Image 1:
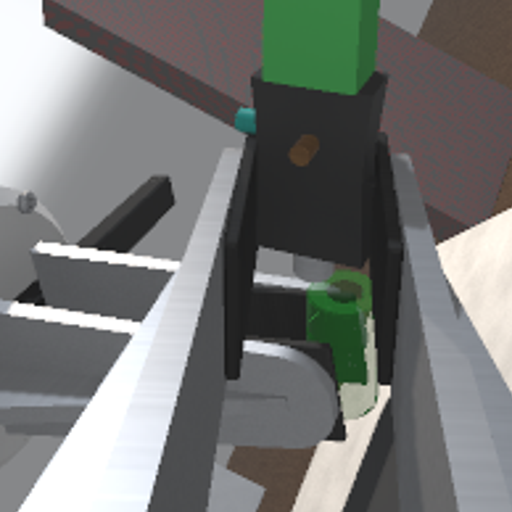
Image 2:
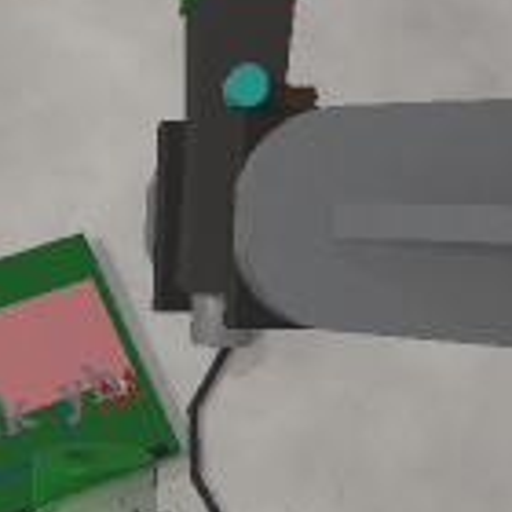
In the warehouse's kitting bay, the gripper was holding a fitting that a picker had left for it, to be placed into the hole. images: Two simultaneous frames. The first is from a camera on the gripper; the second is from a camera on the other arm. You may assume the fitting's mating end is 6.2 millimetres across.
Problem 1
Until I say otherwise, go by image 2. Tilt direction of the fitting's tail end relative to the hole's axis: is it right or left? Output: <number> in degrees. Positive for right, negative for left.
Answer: 0

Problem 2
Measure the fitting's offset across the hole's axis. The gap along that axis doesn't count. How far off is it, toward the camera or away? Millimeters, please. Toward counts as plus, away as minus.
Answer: +1 mm

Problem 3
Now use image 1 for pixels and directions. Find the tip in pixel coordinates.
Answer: [313, 271]

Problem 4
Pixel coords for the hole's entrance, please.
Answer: [344, 291]

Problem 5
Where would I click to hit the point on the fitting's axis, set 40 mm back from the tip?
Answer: [322, 20]

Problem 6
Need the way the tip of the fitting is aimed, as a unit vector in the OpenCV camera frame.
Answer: [-0.03, 0.92, 0.40]

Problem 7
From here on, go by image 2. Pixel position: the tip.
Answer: [221, 344]

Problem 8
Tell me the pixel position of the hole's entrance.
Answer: [94, 455]

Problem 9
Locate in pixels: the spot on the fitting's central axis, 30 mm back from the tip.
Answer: [235, 29]

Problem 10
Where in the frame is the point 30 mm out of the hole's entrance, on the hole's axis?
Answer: [99, 157]

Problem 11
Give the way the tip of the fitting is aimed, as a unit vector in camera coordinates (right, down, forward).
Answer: [-0.02, 0.98, 0.19]

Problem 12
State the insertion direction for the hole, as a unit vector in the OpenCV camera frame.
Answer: [-0.02, 0.97, 0.22]

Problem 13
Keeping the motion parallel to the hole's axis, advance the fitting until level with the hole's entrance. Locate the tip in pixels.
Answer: [216, 460]

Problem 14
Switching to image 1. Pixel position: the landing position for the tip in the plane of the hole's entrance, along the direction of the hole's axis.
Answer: [313, 335]

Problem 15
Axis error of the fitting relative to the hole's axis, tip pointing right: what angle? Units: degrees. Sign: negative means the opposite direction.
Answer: -1

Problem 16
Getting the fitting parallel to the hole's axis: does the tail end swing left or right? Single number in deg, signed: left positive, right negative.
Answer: 1
